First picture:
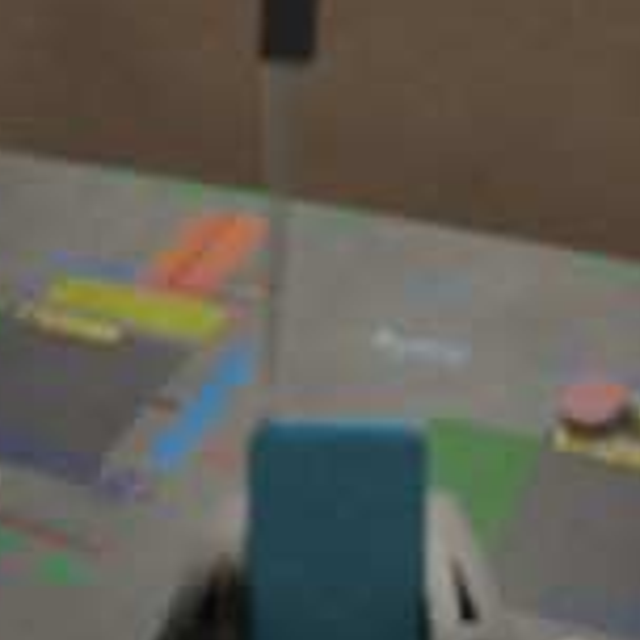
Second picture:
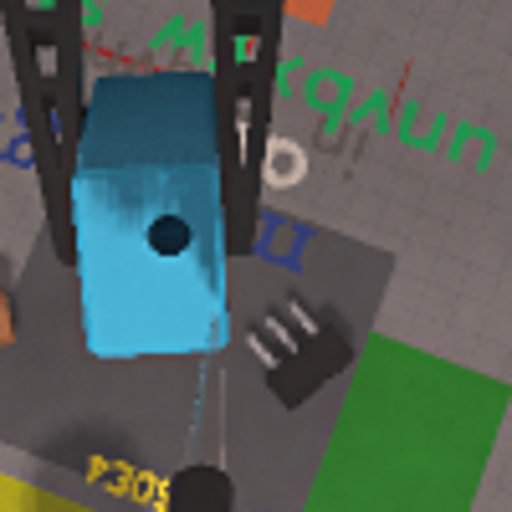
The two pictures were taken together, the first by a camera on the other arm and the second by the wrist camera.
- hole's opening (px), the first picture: [313, 425]
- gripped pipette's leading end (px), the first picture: [268, 382]
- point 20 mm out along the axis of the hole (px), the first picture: [313, 250]
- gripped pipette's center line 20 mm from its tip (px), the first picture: [277, 219]
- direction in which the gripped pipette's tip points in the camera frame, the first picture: [-0.05, 1.00, -0.07]
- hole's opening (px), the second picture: [168, 236]
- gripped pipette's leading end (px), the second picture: [215, 317]
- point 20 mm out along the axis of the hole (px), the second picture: [165, 301]
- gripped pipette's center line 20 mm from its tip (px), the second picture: [209, 394]
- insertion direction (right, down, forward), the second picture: [0.03, -0.47, 0.88]
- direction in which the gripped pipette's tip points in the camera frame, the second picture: [0.07, -0.49, 0.87]
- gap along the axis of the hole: 5 mm
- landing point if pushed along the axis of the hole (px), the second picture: [215, 302]
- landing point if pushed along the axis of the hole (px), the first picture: [268, 420]
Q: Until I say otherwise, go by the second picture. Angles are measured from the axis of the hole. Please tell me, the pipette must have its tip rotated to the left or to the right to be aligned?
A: To the left.
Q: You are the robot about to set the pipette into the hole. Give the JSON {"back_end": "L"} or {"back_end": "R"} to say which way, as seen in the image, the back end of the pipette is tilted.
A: {"back_end": "L"}
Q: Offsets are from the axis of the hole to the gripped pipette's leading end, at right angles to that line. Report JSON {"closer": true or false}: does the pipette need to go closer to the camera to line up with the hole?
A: {"closer": true}
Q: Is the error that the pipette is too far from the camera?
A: Yes
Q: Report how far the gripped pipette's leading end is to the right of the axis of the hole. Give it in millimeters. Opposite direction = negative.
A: 6
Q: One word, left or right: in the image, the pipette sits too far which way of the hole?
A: right
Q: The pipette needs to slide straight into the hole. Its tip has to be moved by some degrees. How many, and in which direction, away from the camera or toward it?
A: 2 degrees, away from the camera.
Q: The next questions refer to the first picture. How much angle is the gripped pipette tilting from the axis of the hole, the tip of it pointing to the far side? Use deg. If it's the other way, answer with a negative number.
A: -1
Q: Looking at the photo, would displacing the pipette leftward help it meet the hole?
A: No
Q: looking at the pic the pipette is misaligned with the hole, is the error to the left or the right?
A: to the left
